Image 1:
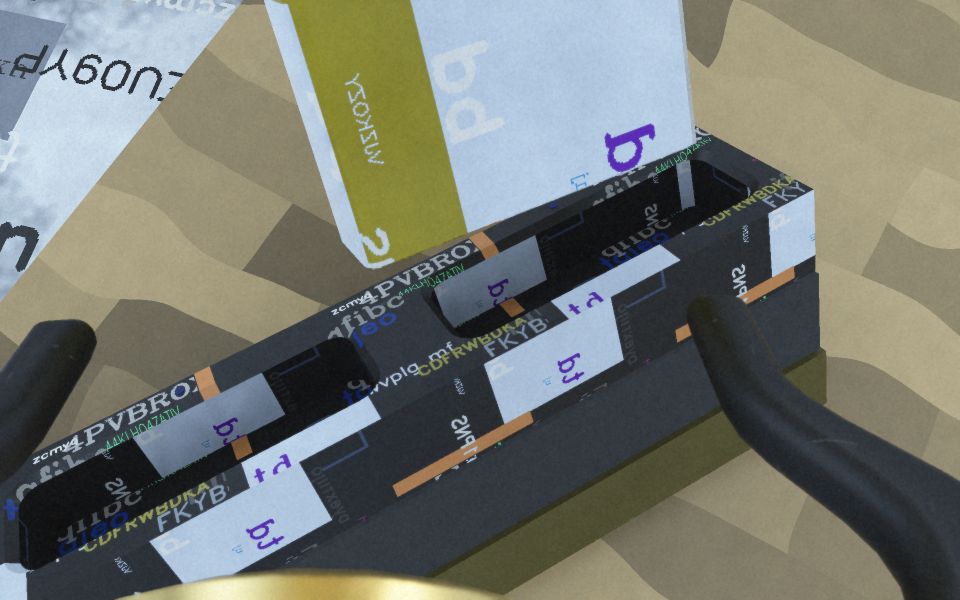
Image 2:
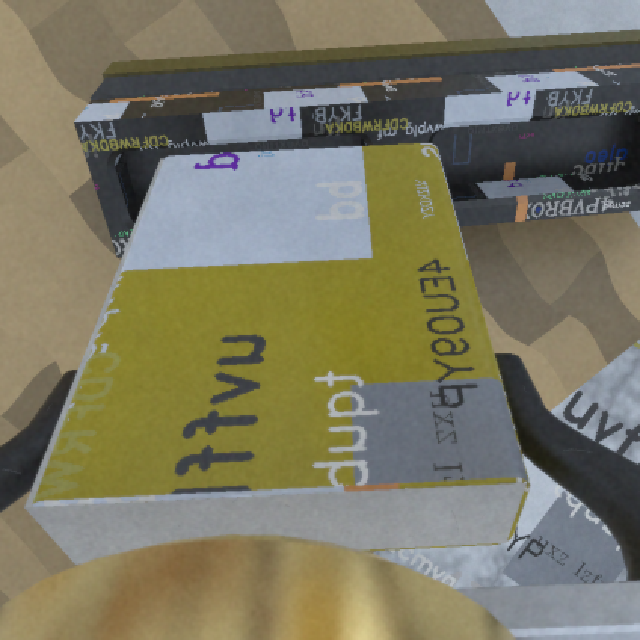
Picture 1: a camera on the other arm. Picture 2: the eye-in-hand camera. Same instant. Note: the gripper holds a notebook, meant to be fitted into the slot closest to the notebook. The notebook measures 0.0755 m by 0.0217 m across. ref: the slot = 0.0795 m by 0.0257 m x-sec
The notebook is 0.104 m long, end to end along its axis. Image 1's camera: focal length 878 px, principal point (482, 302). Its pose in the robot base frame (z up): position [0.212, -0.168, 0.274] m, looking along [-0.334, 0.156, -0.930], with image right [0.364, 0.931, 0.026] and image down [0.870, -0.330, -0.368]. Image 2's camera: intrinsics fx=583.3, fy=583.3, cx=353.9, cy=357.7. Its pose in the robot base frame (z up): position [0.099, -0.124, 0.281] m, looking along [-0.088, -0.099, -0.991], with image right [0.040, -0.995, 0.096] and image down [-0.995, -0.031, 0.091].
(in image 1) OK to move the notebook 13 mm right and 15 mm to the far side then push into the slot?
Not yet. Swing the notebook's back end 2 degrees left and 10 degrees to the near side, pivoting on its leading end. Then make that move, and push it straight in.
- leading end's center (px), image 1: (520, 190)
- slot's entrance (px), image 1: (589, 235)
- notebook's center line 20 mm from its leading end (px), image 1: (500, 99)
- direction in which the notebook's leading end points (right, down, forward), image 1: [0.21, 0.85, 0.47]
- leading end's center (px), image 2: (303, 185)
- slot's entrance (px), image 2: (247, 184)
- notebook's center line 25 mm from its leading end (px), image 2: (300, 236)
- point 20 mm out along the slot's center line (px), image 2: (246, 210)
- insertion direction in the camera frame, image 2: [-0.13, -0.62, 0.77]
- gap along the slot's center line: 26 mm
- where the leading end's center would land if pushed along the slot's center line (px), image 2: (297, 153)
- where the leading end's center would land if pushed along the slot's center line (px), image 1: (544, 284)
